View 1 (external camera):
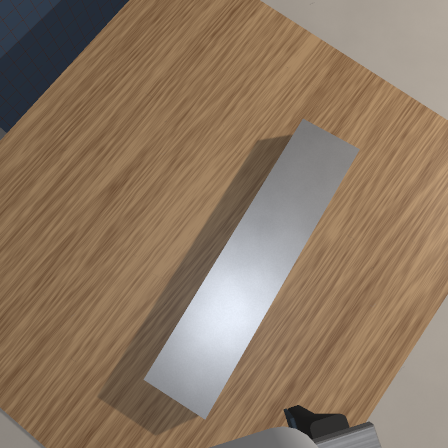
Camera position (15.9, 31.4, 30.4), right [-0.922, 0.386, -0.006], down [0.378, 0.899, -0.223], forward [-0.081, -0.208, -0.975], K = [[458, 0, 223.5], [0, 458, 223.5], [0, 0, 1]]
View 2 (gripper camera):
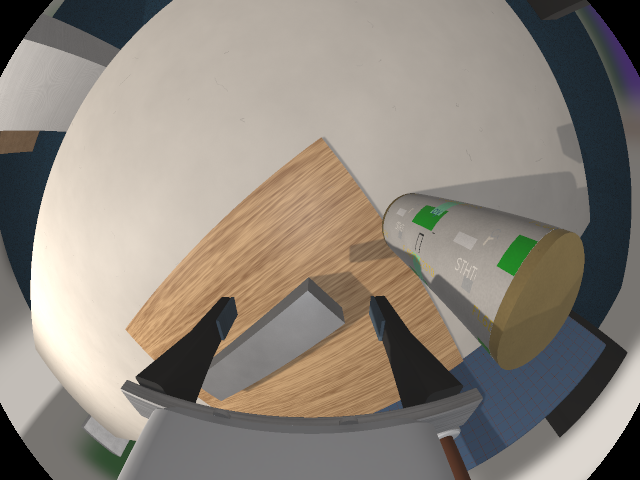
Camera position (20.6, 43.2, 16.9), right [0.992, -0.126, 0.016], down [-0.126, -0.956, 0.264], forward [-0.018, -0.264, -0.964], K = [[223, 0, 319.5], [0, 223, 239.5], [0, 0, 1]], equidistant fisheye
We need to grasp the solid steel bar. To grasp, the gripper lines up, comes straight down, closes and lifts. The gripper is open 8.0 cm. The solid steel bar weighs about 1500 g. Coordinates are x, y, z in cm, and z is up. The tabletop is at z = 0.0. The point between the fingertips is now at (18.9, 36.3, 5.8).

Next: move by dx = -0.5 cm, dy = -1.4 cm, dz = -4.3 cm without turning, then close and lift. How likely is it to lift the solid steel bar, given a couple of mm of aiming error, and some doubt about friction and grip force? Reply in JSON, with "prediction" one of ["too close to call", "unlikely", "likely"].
{"prediction": "unlikely"}

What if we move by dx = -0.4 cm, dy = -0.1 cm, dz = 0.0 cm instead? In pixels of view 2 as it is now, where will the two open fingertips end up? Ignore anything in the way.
(230, 308) and (362, 308)

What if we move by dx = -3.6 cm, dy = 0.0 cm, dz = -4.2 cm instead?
(213, 280) and (310, 282)

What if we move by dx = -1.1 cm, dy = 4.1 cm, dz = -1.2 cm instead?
(210, 237) and (342, 235)

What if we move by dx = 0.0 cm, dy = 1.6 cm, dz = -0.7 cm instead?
(232, 277) and (366, 276)
